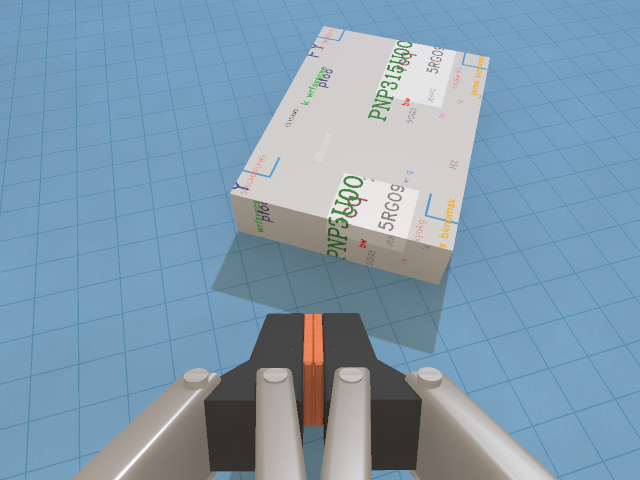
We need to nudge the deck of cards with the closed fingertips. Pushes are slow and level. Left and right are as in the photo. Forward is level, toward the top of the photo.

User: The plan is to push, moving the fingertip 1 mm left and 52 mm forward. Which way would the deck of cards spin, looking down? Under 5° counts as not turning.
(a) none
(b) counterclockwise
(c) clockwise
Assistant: c

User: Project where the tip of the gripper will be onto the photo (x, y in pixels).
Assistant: [312, 188]

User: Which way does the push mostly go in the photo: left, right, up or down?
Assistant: up

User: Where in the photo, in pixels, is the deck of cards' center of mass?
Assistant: [373, 137]
